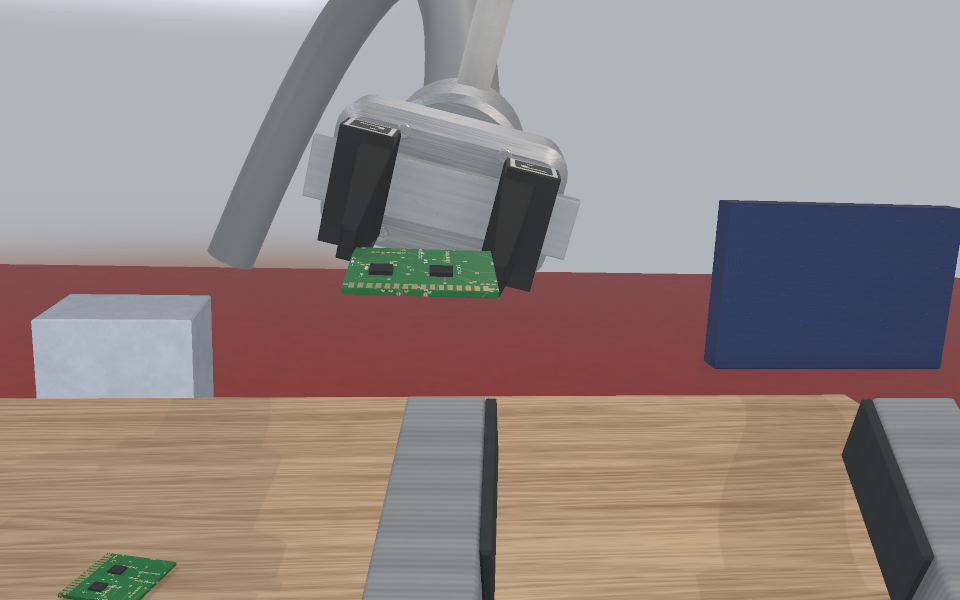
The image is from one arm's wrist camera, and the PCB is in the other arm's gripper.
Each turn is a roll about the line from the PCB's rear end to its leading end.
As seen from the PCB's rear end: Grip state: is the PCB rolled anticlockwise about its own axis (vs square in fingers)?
no

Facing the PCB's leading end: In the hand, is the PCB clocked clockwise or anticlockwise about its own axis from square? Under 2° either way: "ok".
anticlockwise

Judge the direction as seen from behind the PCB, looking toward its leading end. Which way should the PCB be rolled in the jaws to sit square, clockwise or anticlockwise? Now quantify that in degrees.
11° anticlockwise

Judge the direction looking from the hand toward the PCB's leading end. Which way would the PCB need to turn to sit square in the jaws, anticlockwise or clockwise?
anticlockwise
